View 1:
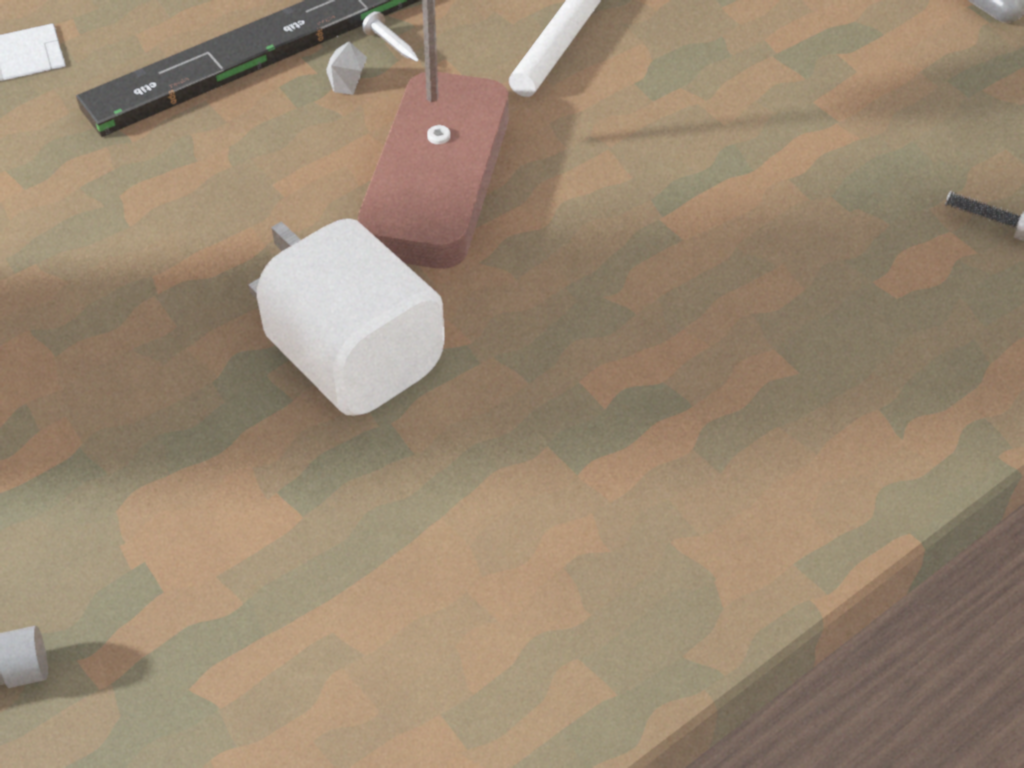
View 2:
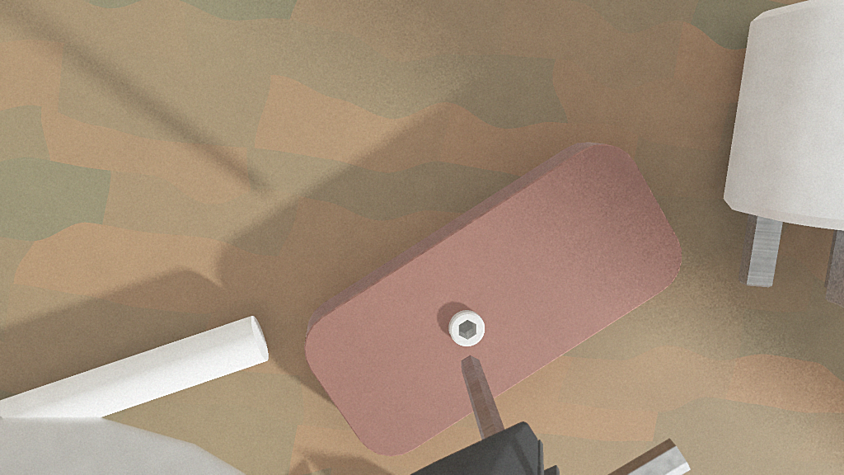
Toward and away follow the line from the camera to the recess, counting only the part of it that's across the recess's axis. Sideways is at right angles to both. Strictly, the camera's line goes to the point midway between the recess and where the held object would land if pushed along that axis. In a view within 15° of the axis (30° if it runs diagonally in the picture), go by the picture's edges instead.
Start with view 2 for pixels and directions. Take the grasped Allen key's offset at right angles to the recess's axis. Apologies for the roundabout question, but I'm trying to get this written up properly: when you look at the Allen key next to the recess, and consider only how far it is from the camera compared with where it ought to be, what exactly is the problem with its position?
It's too far from the camera
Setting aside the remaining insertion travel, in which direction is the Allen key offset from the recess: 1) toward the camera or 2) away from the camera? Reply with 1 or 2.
2
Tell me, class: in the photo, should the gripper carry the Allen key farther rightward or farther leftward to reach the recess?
It should carry it farther rightward.
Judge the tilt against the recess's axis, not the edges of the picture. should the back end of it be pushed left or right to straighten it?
right
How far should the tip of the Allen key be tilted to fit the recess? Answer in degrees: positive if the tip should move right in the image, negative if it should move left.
-3.3°
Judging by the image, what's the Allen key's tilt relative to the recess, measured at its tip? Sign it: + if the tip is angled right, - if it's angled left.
3.3°
